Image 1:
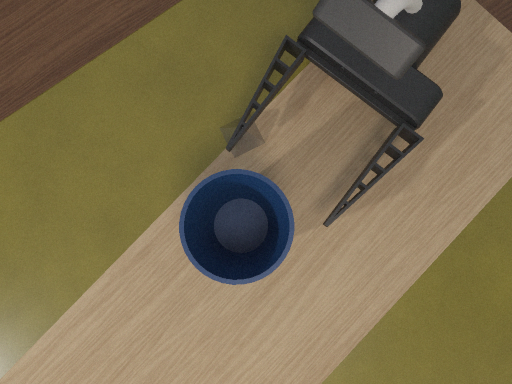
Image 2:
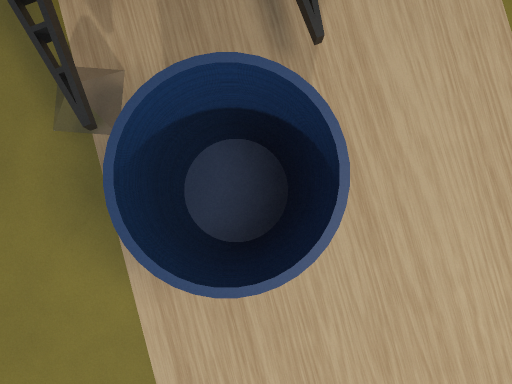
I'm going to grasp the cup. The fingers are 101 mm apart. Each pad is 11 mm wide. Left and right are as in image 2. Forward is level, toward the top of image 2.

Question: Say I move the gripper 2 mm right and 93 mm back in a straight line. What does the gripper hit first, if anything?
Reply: The cup
